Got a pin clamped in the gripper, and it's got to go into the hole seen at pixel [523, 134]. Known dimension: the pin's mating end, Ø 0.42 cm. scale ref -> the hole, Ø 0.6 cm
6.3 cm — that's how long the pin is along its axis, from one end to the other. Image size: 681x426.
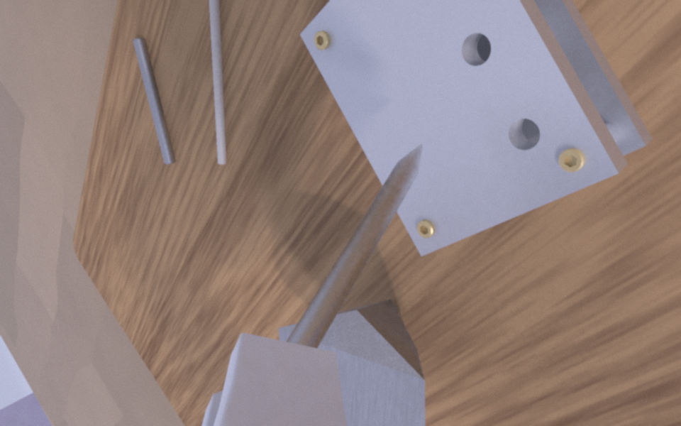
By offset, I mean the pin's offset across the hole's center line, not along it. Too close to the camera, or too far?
Too far.
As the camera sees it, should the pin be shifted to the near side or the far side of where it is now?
the near side
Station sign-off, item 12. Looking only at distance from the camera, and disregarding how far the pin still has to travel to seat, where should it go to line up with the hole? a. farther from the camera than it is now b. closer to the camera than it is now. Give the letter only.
b
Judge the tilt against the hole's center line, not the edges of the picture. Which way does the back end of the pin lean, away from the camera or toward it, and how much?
Away from the camera, 10 degrees.
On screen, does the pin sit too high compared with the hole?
Yes
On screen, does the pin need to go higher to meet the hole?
No
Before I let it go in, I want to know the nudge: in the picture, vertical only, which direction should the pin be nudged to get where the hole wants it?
Down
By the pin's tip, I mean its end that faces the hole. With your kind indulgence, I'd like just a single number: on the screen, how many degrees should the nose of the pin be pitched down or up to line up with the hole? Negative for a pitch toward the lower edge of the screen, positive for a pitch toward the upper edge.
-27°
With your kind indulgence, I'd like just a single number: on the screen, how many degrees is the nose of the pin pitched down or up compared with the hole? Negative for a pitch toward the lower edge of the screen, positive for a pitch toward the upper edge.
+27°
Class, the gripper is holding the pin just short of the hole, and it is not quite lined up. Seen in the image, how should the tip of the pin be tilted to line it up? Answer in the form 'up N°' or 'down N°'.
down 27°
